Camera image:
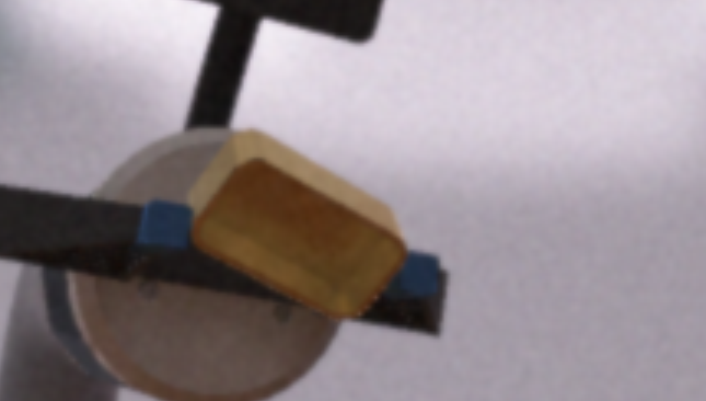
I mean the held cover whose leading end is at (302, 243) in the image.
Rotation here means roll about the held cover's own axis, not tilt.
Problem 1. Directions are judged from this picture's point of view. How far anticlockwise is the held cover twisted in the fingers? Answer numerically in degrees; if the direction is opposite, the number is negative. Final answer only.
-18.6
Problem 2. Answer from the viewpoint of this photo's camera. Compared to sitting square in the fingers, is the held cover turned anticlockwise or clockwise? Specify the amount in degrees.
Clockwise, 18.6 deg
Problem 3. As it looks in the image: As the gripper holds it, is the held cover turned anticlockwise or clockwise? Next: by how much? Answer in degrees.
Clockwise, 18.6 deg
